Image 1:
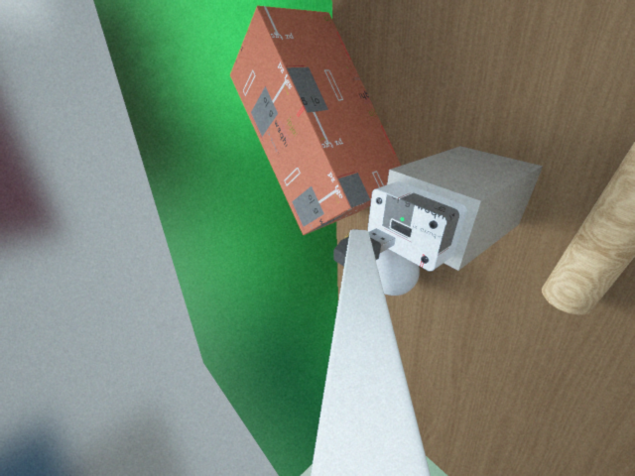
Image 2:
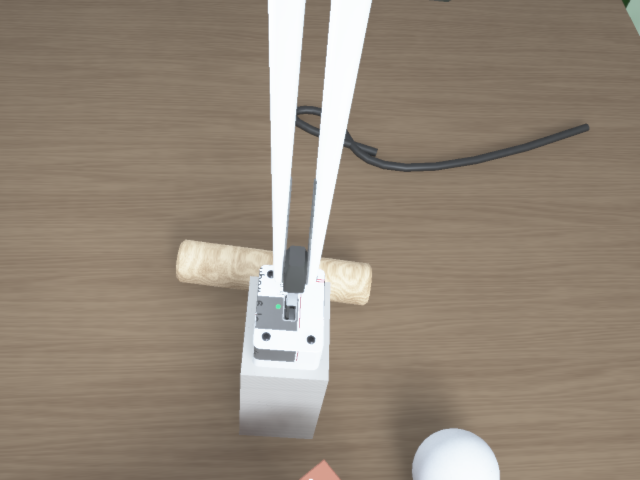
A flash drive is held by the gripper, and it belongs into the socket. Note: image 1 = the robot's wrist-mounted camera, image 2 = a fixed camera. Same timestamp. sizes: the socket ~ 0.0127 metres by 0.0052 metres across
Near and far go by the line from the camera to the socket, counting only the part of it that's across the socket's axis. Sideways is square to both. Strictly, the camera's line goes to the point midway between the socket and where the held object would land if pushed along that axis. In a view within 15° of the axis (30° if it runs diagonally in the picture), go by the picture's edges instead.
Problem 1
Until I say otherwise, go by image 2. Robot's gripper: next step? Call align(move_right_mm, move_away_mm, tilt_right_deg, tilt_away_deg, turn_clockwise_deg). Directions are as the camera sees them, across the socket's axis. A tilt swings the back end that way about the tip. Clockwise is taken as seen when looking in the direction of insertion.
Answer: align(-0.1, 0.0, 0, 0, 0)
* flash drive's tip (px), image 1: (385, 236)
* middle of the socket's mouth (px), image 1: (400, 228)
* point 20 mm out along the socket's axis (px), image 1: (375, 241)
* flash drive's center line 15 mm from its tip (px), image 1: (364, 247)
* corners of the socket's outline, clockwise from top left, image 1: (391, 219), (412, 228), (410, 237), (390, 227)
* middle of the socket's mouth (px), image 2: (290, 307)
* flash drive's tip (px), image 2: (292, 293)
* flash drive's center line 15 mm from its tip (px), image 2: (294, 275)
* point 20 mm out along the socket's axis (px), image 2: (293, 284)
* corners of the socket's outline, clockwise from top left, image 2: (285, 295), (296, 295), (295, 320), (283, 319)
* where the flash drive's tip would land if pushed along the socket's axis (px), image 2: (290, 307)
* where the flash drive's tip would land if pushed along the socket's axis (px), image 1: (400, 228)
